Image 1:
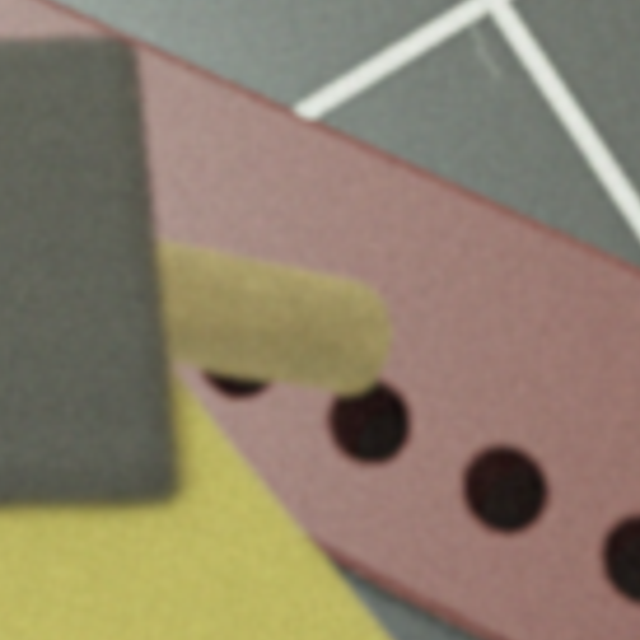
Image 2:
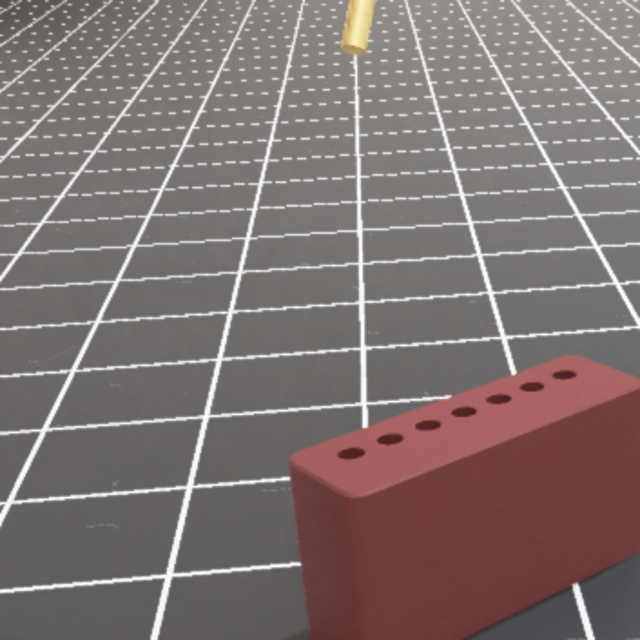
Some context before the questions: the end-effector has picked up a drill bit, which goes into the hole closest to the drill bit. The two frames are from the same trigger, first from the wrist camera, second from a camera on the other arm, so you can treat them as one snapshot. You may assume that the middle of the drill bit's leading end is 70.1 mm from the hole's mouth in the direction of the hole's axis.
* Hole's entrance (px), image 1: [504, 489]
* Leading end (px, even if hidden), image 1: [353, 338]
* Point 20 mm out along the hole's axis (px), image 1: [476, 453]
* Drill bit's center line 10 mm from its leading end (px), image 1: [181, 304]
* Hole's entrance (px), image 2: [390, 438]
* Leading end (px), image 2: [353, 51]
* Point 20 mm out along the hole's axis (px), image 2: [381, 337]
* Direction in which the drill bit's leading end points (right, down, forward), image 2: [-0.17, 0.98, -0.06]
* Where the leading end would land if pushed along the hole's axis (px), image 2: [387, 436]
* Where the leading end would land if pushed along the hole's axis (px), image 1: [496, 504]
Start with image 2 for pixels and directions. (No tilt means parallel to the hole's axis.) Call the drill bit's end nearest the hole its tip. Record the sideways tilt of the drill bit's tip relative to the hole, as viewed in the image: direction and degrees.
Left, 15.1°
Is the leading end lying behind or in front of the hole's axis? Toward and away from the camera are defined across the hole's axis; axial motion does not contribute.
Behind
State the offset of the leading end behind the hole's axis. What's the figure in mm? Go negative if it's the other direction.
0.9
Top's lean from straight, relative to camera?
26.9° away from the camera.
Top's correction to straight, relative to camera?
26.9° toward the camera.
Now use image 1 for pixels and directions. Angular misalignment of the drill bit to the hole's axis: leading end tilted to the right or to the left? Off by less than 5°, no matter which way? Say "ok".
Right
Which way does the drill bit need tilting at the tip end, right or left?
Left
